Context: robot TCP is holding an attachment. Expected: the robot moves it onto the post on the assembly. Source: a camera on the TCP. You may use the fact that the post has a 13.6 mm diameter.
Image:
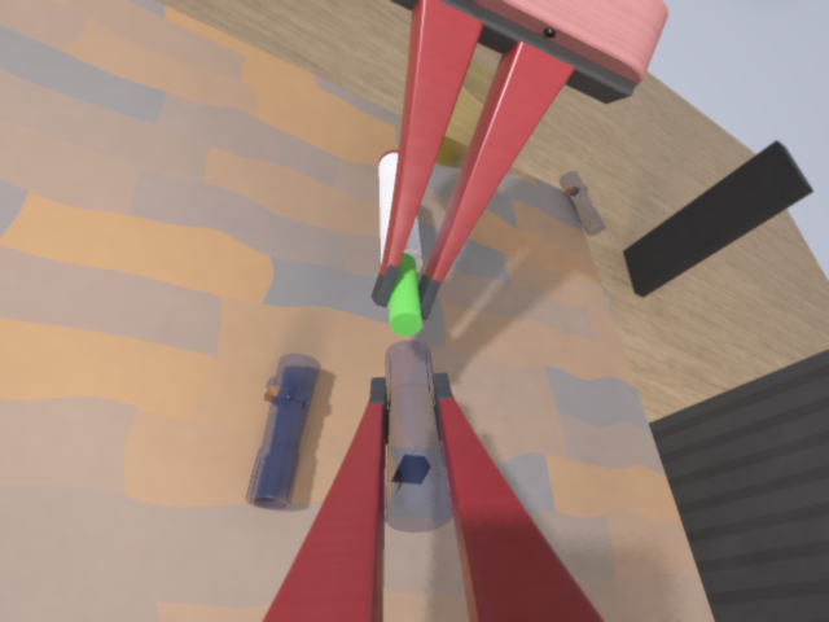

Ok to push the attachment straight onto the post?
Yes. It's lined up and straight, so guide it straight on.
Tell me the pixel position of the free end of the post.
[405, 324]
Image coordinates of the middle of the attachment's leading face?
[407, 355]
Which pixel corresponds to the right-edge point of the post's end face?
[421, 323]
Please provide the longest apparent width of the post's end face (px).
32 px
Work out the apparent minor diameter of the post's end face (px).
23 px
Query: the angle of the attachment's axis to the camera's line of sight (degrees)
48°
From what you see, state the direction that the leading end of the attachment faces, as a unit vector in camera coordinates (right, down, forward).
[-0.06, -0.69, 0.72]
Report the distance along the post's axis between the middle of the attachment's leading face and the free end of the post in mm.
17 mm
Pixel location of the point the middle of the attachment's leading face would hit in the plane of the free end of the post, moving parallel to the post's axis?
[405, 324]
